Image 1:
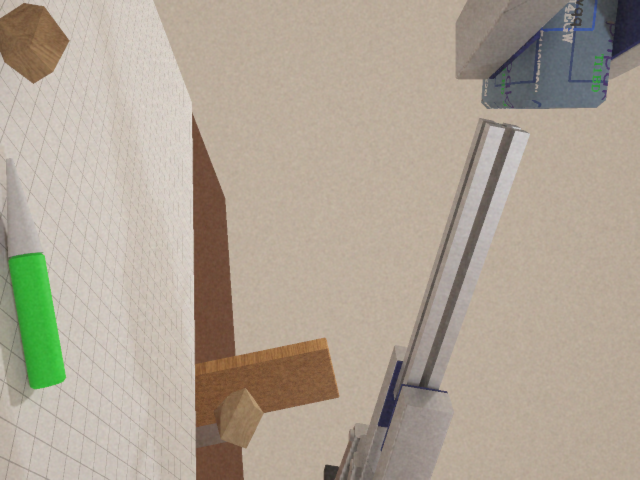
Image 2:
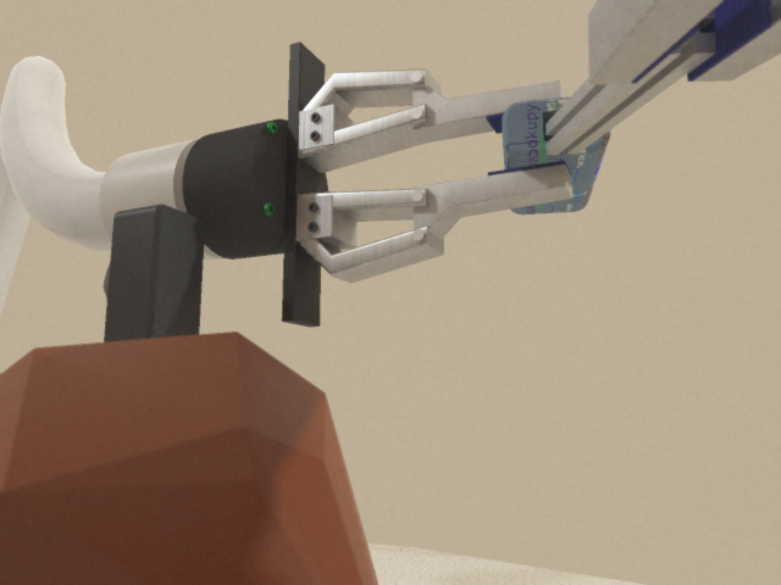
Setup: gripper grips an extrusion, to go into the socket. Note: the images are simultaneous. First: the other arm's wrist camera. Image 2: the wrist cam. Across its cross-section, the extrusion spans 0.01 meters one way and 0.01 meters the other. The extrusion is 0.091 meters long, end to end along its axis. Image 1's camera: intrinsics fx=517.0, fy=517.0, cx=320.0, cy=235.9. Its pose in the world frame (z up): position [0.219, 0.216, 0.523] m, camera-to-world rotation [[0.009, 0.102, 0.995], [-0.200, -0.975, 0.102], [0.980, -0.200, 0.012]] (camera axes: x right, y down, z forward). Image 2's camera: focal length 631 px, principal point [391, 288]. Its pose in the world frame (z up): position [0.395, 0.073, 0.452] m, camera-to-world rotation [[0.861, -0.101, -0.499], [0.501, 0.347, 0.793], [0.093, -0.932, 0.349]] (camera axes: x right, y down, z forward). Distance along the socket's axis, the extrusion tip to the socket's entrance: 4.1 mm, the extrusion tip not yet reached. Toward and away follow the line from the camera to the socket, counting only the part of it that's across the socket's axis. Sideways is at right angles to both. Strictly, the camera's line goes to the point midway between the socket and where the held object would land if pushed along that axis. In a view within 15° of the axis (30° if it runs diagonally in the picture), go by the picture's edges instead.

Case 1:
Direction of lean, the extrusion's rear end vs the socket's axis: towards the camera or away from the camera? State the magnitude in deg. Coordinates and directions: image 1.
6° away

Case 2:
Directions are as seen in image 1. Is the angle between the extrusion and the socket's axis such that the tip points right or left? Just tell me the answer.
right

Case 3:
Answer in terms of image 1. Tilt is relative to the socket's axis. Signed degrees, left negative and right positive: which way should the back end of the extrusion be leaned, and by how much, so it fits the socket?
+14°

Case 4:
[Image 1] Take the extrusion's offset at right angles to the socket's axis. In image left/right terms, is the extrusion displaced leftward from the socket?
Yes

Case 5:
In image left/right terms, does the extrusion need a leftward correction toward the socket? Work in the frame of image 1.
No
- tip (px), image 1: [503, 125]
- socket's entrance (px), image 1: [532, 108]
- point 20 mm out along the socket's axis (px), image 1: [525, 188]
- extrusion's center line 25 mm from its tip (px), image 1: [473, 217]
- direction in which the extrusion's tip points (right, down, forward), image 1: [0.19, -0.90, -0.40]
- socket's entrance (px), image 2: [559, 125]
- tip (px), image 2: [561, 139]
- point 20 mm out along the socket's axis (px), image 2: [563, 97]
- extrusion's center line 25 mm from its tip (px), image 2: [583, 119]
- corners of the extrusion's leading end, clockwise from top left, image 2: [545, 124], [576, 123], [577, 154], [546, 154]
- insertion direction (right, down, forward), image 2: [0.20, 0.18, 0.96]
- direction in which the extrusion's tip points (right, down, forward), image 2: [0.02, -0.01, 1.00]
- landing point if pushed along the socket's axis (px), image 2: [560, 144]
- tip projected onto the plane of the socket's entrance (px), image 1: [505, 108]

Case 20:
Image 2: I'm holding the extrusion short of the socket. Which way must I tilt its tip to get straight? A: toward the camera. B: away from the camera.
A

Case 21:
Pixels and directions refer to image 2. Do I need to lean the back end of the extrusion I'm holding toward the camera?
No.
